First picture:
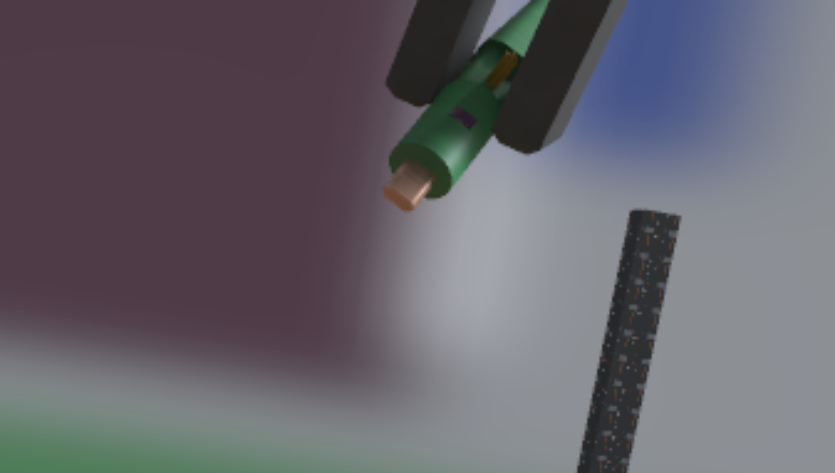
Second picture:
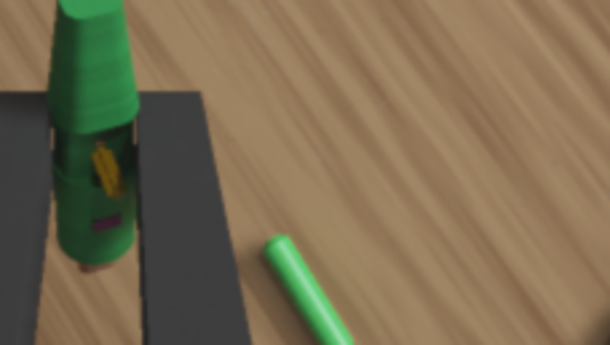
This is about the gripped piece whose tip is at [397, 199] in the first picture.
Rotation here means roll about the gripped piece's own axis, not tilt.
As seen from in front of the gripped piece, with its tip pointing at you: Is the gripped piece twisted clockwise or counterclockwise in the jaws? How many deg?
Clockwise, 18°
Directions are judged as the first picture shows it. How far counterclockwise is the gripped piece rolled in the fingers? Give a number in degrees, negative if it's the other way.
-18
